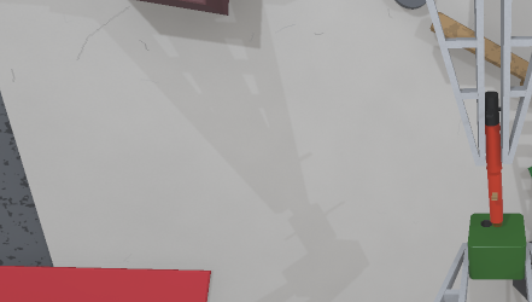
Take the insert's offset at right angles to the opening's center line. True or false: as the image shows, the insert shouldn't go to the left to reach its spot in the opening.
False
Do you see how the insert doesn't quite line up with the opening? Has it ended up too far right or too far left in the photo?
It's ended up too far right.
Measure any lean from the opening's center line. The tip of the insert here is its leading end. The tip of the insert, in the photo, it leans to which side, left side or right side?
right
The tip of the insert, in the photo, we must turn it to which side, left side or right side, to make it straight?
left
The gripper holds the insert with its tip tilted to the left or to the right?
The tip is tilted to the right.
